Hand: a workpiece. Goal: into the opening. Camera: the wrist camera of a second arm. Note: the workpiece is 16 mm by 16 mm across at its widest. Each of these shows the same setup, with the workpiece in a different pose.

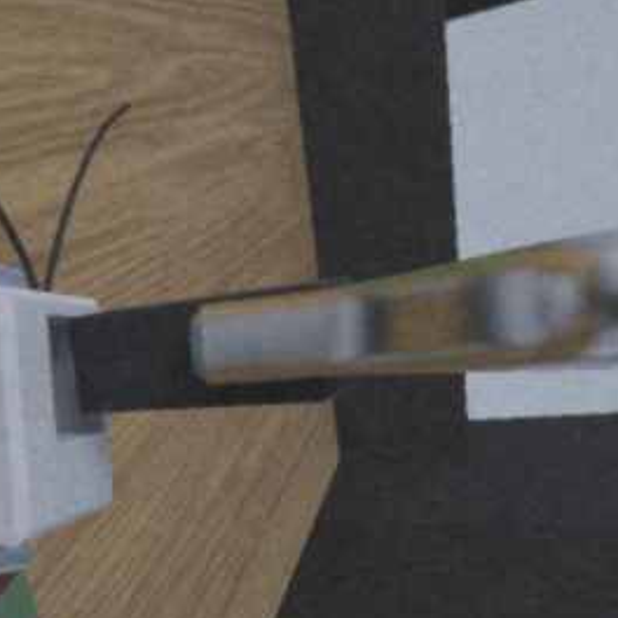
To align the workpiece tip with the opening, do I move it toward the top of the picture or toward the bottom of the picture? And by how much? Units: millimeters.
Down, 3 mm
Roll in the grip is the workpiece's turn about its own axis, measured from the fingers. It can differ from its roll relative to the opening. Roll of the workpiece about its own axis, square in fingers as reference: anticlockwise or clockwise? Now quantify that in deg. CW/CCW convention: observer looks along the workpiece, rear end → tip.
Anticlockwise, 7.0°
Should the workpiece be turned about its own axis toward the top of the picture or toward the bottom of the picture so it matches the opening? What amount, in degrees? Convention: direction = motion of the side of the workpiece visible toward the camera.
Up, 7.0°
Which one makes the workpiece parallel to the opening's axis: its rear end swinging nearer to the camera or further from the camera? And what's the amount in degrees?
Further, 10.1°
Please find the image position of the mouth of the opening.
[77, 376]

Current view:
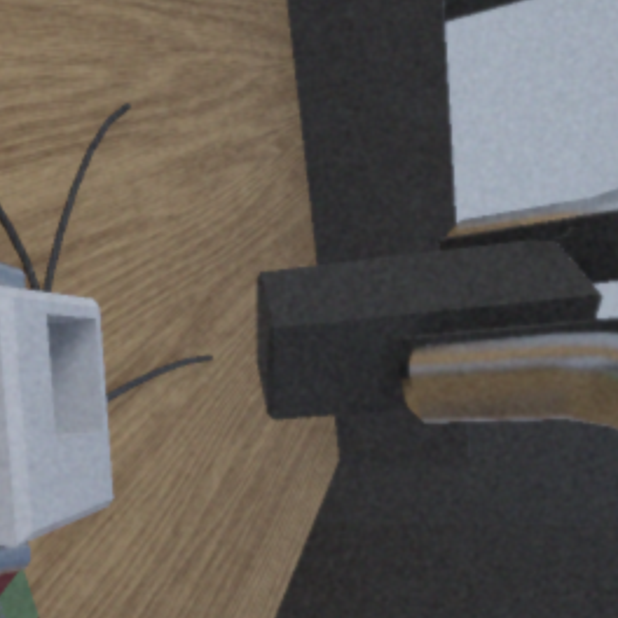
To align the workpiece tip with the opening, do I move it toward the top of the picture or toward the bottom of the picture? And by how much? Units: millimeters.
Down, 2 mm
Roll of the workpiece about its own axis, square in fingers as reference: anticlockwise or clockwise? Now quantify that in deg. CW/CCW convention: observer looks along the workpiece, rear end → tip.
Clockwise, 7.1°
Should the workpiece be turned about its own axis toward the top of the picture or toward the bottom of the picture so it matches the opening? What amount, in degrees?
Up, 34.8°
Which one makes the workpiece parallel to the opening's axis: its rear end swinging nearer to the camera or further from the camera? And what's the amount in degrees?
Nearer, 17.0°
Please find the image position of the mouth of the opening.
[77, 376]

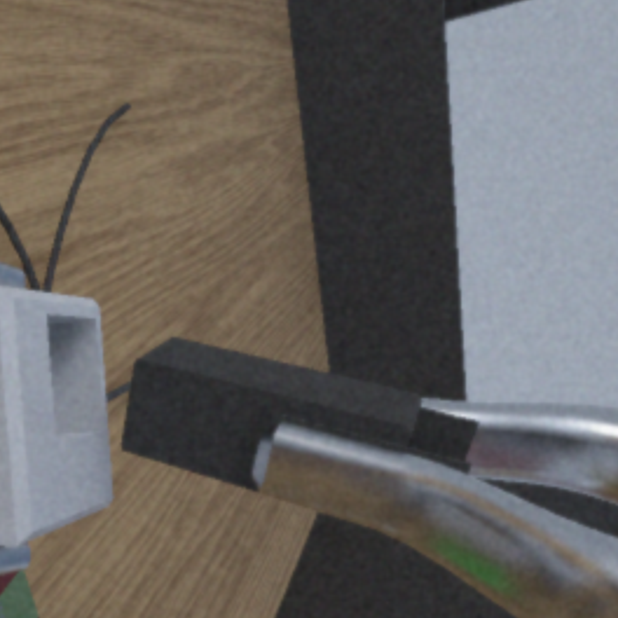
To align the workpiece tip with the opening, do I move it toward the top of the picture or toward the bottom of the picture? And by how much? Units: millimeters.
Up, 3 mm
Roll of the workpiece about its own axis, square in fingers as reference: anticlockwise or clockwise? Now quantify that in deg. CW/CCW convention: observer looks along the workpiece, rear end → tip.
Clockwise, 2.1°
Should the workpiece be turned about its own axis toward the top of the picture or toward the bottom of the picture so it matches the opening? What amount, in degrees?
Up, 13.6°
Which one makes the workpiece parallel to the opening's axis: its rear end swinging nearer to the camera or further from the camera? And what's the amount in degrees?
Nearer, 0.8°
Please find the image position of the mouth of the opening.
[77, 376]

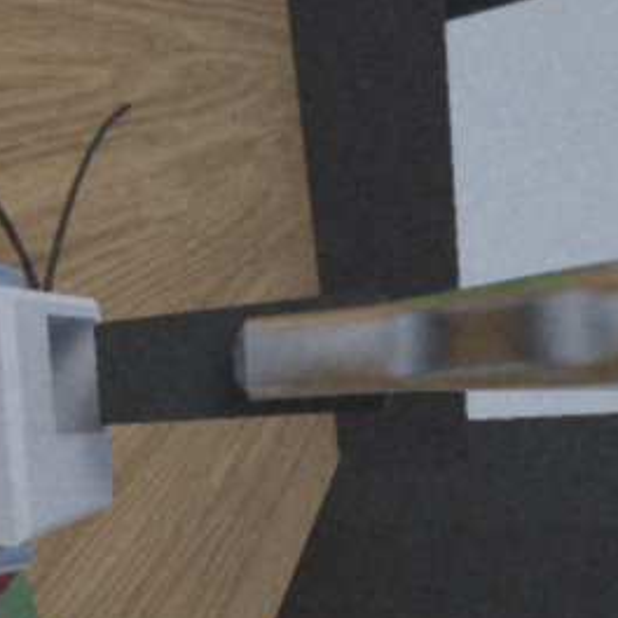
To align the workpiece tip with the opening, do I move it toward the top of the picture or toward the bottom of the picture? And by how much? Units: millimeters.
0 mm
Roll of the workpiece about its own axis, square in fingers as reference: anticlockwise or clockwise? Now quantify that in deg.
0.0°
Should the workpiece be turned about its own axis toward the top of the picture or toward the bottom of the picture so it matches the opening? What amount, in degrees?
0.0°
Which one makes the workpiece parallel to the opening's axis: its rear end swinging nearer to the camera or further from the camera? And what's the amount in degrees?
0.0°
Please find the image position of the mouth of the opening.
[77, 376]

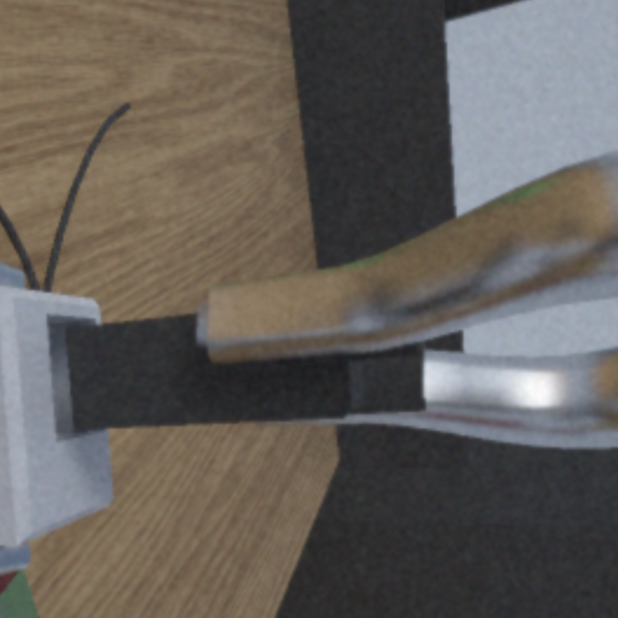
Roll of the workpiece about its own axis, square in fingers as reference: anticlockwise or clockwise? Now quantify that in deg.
Anticlockwise, 25.1°
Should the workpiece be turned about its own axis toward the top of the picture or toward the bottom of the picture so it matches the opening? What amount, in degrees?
Up, 2.8°
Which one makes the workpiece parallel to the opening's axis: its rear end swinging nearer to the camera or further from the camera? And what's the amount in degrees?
Further, 0.7°
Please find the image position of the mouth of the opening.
[77, 376]
